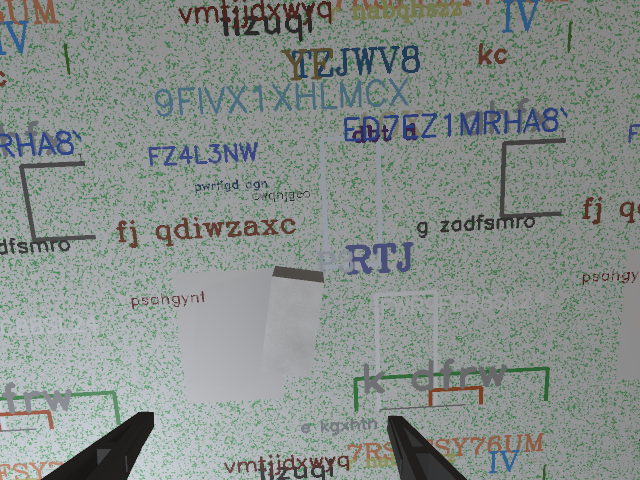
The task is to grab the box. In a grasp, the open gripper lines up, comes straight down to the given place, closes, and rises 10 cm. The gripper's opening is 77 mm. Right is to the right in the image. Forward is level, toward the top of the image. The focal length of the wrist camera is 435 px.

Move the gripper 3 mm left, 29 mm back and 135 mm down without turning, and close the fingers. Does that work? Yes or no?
Yes
